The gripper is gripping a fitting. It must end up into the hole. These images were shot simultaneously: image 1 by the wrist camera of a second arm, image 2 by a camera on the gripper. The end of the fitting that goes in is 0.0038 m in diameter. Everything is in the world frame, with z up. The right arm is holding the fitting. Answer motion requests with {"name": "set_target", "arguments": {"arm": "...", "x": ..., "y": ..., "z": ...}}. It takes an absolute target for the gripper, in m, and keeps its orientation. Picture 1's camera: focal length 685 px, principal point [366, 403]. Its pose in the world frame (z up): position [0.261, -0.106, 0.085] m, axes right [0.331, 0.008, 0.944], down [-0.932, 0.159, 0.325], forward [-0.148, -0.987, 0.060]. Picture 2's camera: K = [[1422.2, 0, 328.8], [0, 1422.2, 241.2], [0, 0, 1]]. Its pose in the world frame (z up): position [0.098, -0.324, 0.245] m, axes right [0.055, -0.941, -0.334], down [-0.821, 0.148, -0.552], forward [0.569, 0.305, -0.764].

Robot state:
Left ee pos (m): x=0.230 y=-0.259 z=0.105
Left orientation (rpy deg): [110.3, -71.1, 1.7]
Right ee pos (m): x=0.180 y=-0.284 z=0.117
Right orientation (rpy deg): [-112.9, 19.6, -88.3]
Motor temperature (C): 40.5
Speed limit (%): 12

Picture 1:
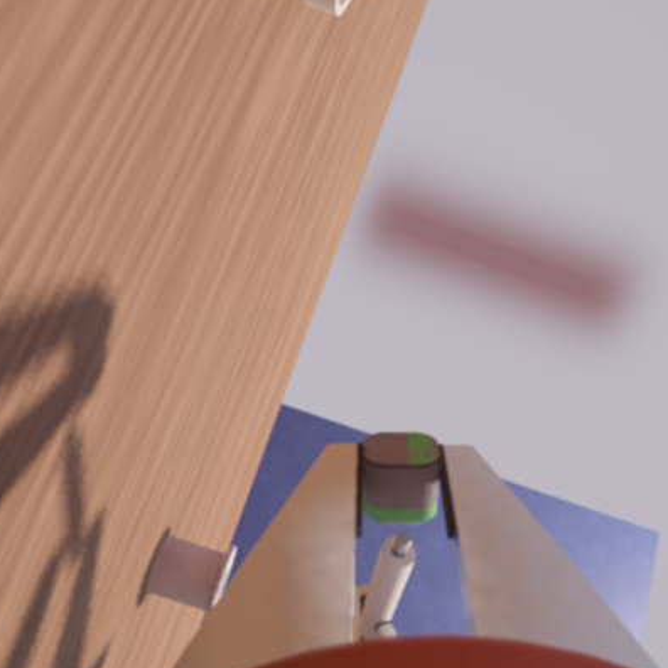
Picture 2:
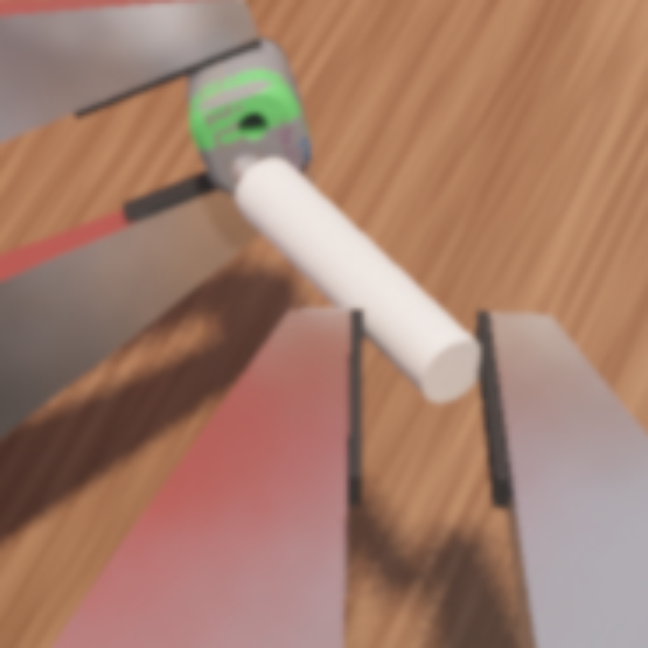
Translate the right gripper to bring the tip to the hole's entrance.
{"name": "set_target", "arguments": {"arm": "right", "x": 0.188, "y": -0.284, "z": 0.116}}
